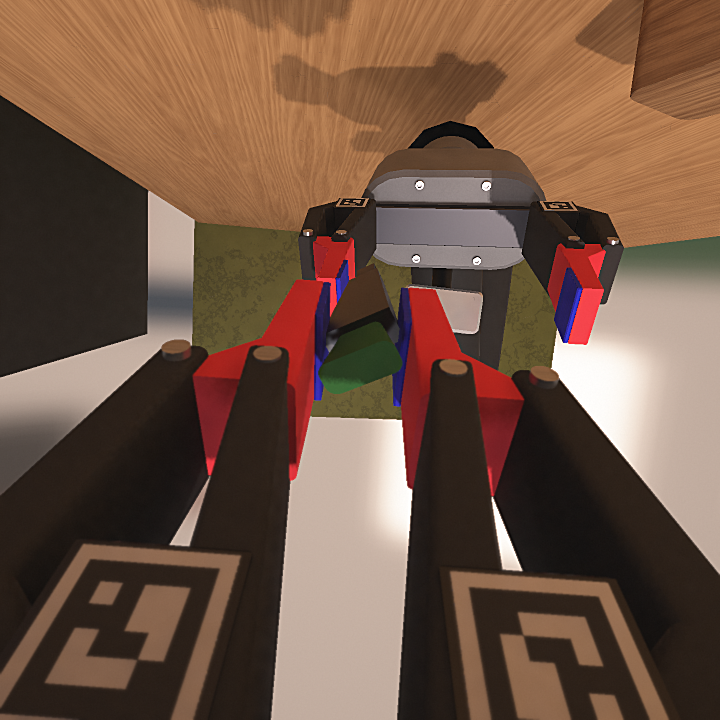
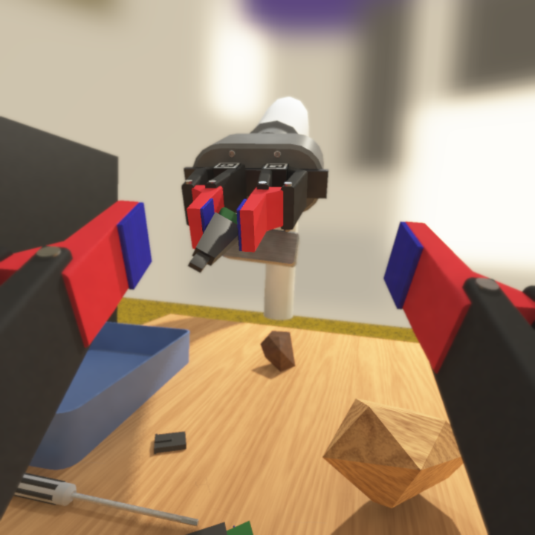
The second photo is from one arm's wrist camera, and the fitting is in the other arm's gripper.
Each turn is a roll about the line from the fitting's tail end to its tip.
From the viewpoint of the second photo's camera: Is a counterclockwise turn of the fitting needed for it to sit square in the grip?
Yes
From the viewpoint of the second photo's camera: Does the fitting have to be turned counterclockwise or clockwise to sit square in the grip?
Counterclockwise
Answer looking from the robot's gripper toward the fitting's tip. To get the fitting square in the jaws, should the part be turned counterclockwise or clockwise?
Clockwise
